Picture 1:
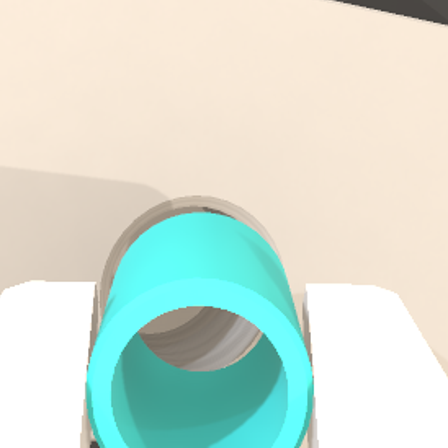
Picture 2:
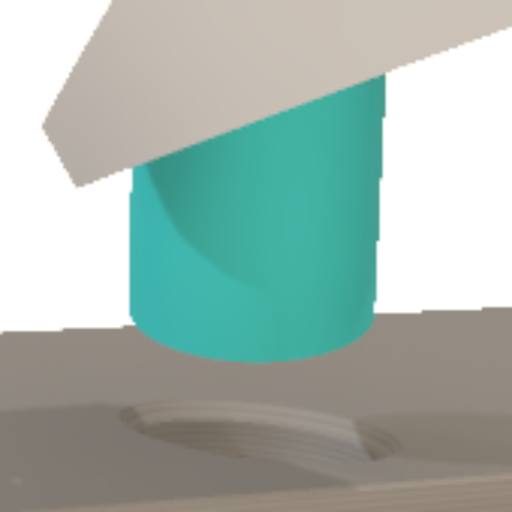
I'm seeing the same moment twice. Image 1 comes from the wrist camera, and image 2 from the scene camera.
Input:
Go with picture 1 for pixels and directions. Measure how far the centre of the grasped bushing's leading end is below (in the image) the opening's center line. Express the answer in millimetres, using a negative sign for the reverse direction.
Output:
-0.9
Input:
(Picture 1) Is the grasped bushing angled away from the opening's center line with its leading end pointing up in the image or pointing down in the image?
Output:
Up
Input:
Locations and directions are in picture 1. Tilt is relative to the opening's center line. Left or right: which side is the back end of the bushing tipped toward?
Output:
Left
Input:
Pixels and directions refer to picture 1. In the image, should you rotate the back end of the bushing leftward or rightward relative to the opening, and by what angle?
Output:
Rightward, 14.5°
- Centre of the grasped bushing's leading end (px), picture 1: [200, 301]
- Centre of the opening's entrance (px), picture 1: [194, 292]
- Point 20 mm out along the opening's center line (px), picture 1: [249, 336]
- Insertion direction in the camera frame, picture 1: [-0.25, 0.10, 0.96]
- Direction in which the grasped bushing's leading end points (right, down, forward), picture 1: [0.00, 0.01, 1.00]
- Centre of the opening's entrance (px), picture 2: [260, 430]
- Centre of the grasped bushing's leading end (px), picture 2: [251, 308]
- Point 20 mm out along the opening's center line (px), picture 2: [293, 153]
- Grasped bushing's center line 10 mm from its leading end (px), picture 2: [255, 178]
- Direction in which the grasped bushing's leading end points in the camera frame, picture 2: [0.00, 0.86, 0.51]
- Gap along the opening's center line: 8.8 mm
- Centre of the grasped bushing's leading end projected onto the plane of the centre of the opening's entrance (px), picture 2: [237, 430]
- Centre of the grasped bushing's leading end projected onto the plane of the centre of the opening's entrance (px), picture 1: [179, 285]
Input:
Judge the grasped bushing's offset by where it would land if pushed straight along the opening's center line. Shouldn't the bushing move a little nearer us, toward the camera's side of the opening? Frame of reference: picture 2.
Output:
No
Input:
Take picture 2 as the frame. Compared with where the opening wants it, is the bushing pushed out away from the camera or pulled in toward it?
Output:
Pulled in
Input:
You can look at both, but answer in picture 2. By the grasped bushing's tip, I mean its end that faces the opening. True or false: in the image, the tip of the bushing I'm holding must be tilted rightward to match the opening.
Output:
False
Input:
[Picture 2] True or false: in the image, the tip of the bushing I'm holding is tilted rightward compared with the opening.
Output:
True
